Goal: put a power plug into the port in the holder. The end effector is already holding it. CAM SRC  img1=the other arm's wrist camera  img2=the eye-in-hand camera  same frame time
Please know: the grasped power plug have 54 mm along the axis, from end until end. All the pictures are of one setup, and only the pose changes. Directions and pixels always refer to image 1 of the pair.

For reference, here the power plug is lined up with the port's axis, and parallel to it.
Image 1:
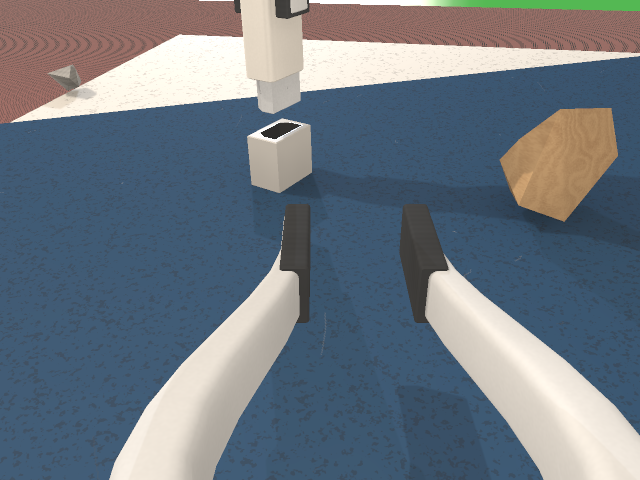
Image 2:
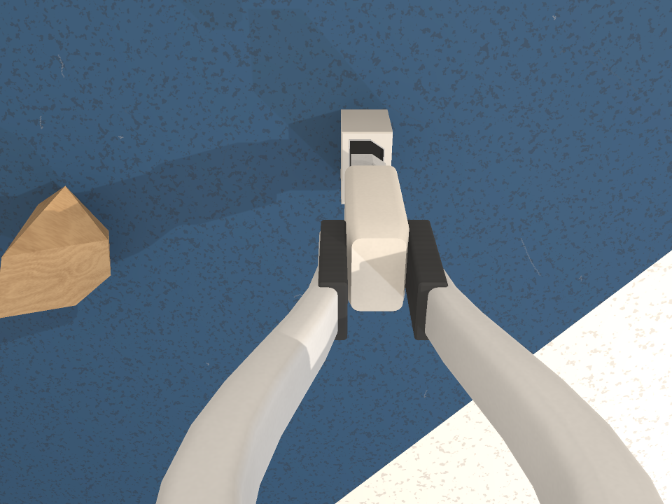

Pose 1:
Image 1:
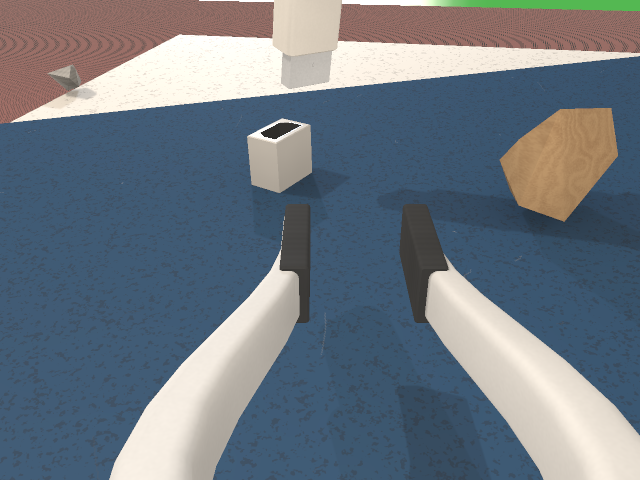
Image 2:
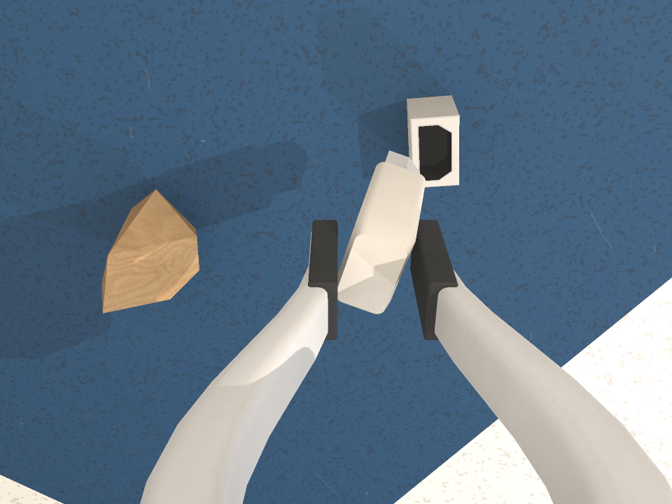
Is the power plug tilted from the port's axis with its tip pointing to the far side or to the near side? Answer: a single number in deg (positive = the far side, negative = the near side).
5.3
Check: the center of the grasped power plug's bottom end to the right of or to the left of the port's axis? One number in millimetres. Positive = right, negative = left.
11
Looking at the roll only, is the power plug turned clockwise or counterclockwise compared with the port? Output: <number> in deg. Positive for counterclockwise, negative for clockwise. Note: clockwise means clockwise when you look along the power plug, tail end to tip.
-21.6
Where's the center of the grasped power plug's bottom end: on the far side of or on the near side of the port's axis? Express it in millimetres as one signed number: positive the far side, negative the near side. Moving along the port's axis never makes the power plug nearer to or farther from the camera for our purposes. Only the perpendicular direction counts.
-9
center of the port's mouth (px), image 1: (279, 129)

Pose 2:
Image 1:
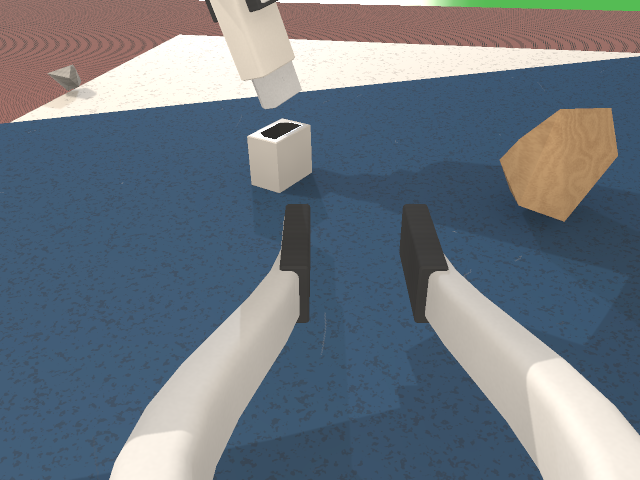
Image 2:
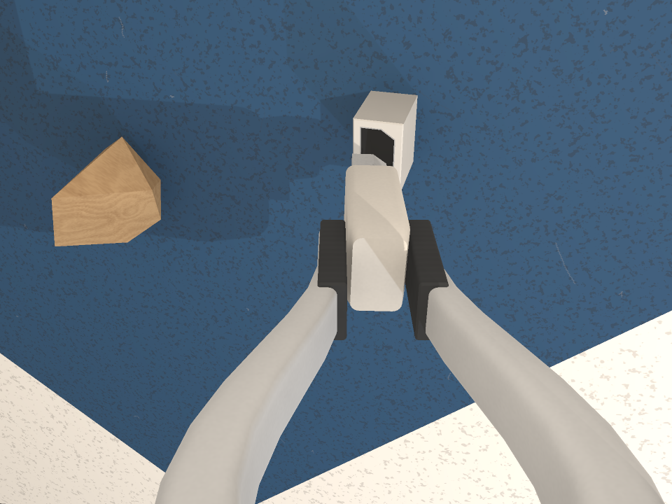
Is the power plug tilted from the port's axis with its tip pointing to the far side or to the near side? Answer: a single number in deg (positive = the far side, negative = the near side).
-5.5
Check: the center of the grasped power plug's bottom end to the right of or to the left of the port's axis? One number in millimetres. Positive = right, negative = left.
1
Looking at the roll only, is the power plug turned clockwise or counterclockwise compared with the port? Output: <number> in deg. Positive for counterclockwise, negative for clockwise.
-1.5
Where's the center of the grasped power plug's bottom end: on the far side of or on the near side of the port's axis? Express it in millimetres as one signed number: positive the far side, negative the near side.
2
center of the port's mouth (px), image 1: (279, 129)

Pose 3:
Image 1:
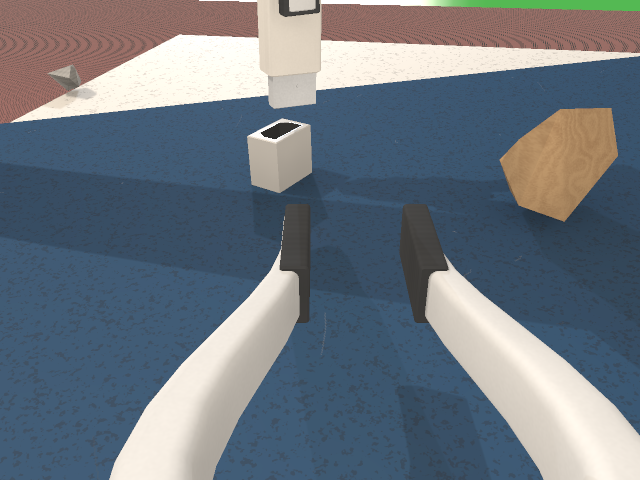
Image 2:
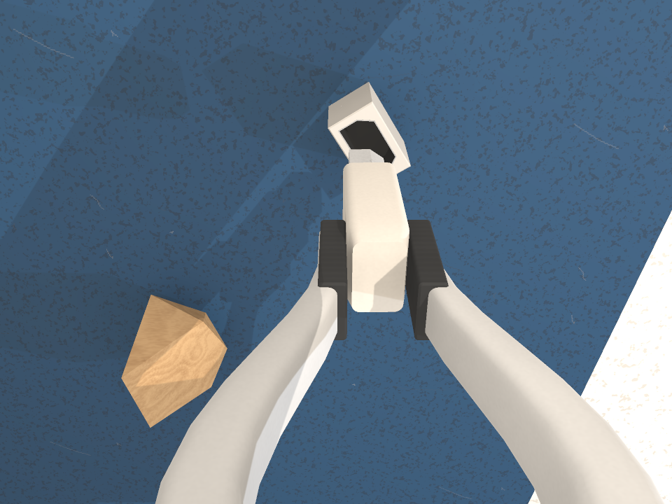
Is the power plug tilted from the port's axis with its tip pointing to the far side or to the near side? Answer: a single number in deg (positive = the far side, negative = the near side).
-1.9
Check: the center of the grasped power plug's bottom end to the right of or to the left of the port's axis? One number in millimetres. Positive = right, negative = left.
6
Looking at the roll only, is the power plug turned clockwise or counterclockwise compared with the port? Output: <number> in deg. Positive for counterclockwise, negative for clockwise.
-31.8
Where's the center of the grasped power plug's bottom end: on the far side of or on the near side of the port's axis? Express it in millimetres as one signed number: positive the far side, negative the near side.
0
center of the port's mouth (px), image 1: (279, 129)
